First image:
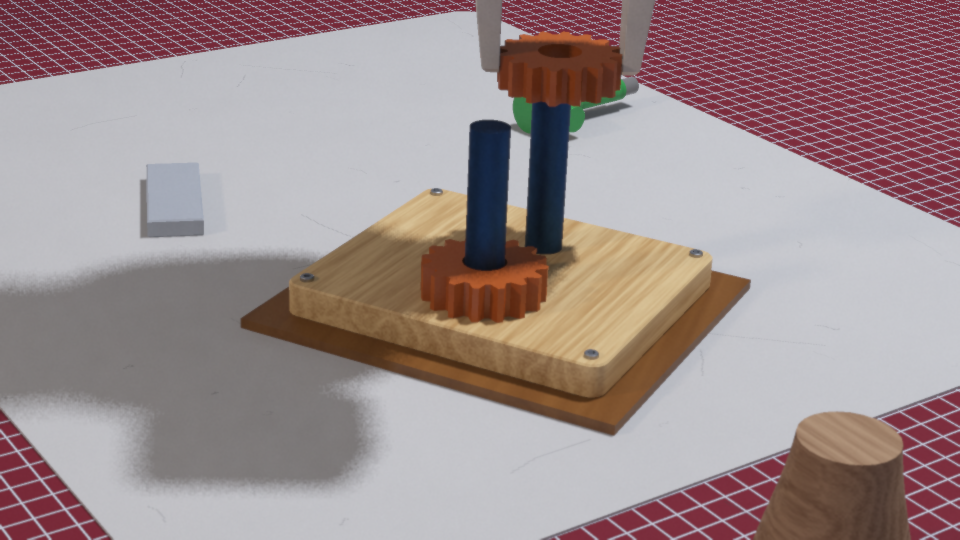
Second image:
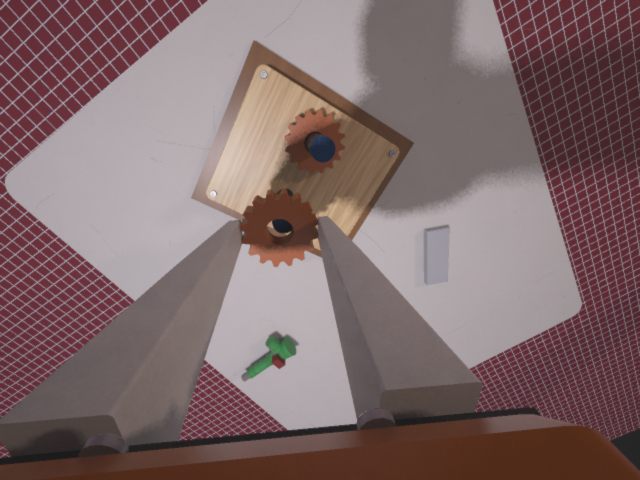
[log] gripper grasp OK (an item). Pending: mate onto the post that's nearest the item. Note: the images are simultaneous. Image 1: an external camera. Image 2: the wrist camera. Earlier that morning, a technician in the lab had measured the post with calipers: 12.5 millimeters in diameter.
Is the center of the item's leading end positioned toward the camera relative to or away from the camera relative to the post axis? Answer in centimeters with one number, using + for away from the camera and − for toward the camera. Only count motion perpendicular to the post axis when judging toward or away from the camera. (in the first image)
+0.08

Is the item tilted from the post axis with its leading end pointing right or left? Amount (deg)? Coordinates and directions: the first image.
Right, 1°
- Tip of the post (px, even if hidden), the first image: (552, 87)
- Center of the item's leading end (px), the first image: (558, 85)
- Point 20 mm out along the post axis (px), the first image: (555, 26)
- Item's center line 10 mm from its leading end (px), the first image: (559, 55)
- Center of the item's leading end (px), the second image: (280, 224)
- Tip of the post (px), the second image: (283, 223)
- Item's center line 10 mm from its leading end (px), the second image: (279, 231)
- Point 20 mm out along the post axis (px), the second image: (282, 237)
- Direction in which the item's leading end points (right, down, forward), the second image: [-0.09, -0.37, 0.93]
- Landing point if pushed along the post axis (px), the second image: (280, 224)
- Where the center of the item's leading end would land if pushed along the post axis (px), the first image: (558, 86)
